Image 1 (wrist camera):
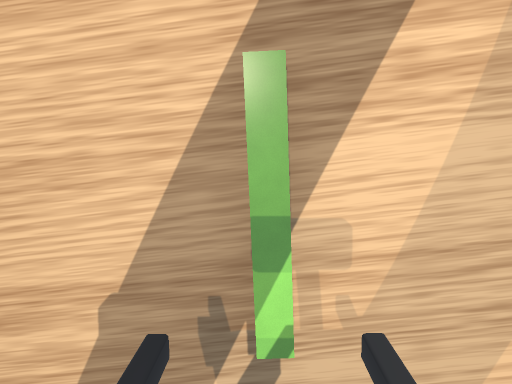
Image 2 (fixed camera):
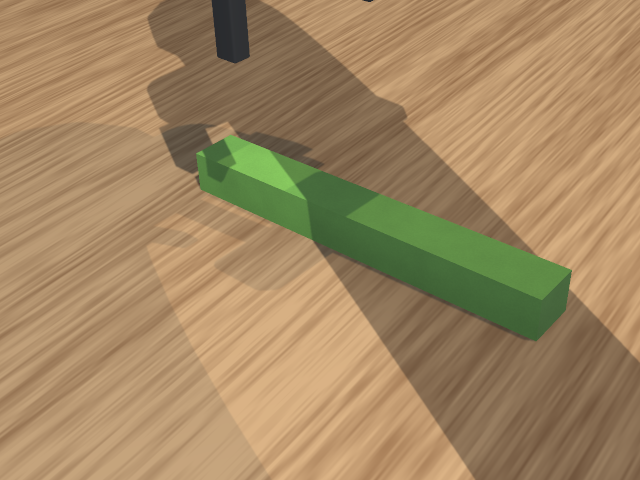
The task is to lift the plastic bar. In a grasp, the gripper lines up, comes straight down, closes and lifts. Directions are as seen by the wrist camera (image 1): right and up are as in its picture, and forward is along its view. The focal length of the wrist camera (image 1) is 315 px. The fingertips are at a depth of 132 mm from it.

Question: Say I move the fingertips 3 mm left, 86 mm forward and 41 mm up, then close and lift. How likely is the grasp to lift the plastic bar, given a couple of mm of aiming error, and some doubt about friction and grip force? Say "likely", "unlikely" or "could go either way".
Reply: likely

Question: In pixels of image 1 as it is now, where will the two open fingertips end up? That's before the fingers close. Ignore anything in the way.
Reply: (198, 226) and (314, 225)
